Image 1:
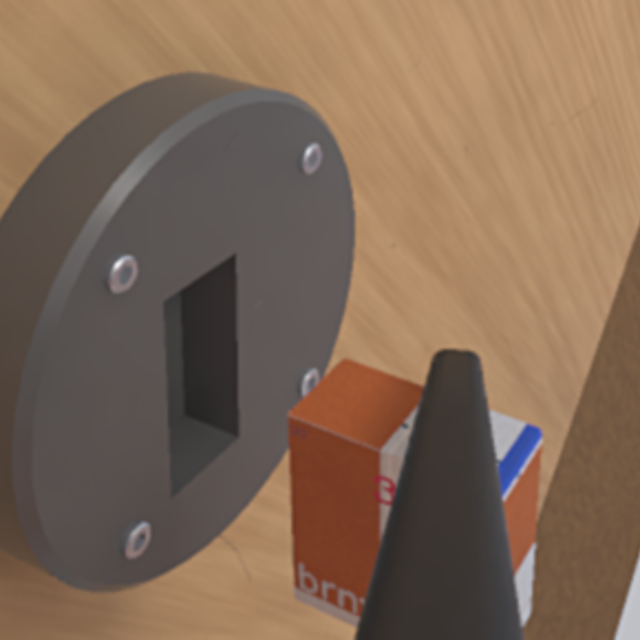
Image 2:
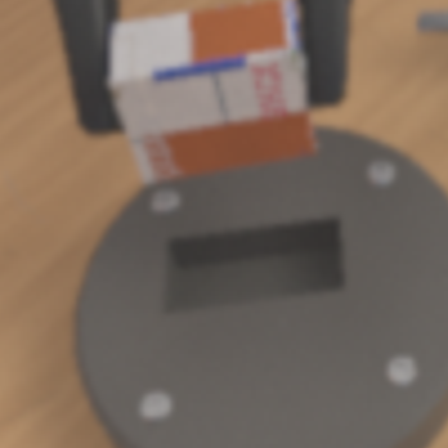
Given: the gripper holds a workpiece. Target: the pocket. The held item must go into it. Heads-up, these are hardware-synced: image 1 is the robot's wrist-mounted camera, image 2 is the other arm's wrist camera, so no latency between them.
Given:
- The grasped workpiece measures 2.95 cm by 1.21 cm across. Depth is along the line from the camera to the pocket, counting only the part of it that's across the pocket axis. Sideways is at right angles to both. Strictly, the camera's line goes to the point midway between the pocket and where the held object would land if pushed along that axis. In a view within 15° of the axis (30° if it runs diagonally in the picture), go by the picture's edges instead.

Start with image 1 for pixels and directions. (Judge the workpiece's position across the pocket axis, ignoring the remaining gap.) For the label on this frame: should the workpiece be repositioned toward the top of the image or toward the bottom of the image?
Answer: Top
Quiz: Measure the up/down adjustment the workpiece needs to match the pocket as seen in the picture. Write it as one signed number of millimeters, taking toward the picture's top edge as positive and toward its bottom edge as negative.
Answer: +7 mm
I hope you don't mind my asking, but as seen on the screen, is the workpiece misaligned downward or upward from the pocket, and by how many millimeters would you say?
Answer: Downward, 7 mm
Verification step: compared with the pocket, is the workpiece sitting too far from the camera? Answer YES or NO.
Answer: NO
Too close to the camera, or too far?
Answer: Too close.
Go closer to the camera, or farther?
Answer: Farther.
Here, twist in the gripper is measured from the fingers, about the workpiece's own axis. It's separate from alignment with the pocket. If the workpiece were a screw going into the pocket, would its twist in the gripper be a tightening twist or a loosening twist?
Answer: It would be a loosening twist of 3 degrees.
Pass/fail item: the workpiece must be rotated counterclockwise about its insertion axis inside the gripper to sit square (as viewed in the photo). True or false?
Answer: False
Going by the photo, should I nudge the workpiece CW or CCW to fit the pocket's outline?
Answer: Nudge it 3° CW.
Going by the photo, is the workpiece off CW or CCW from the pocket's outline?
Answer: It's off 3° CCW.
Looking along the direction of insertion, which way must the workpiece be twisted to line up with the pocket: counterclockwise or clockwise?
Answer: clockwise
